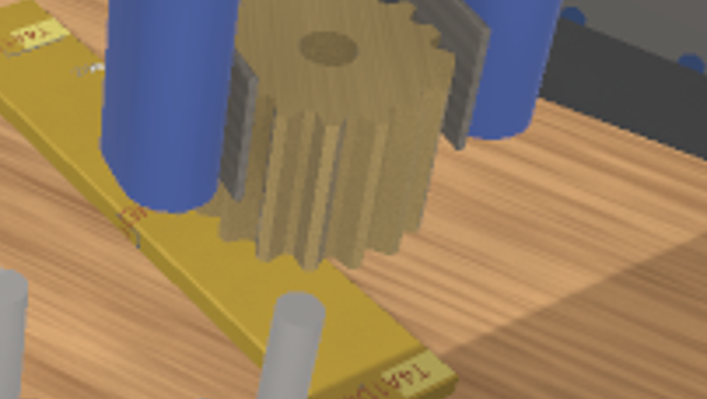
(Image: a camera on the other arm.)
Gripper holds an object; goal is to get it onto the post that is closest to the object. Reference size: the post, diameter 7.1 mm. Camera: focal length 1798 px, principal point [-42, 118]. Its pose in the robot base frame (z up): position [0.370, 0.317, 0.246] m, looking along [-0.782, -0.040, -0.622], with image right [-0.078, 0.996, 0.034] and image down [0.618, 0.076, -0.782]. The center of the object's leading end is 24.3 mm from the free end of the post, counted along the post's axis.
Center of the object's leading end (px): [306, 190]
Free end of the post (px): [300, 309]
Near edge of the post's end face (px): [297, 326]
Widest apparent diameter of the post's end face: 51 px
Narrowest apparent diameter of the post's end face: 34 px
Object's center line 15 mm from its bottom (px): [320, 102]
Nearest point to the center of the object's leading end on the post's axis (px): [328, 178]
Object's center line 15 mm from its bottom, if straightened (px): [324, 101]
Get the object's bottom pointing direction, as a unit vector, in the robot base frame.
[-0.01, 0.04, -1.00]
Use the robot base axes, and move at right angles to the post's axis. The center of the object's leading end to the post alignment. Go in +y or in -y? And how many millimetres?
+y, 3.2 mm
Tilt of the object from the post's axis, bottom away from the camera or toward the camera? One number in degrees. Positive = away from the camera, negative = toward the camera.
1.2
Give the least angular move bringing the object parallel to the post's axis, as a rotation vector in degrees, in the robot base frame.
[-2, -1, 0]
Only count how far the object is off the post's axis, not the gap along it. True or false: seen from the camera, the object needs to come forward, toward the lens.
False
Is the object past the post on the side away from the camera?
No
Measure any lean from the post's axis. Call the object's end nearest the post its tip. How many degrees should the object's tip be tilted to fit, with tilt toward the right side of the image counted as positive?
-1.9°
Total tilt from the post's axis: 2.3 degrees
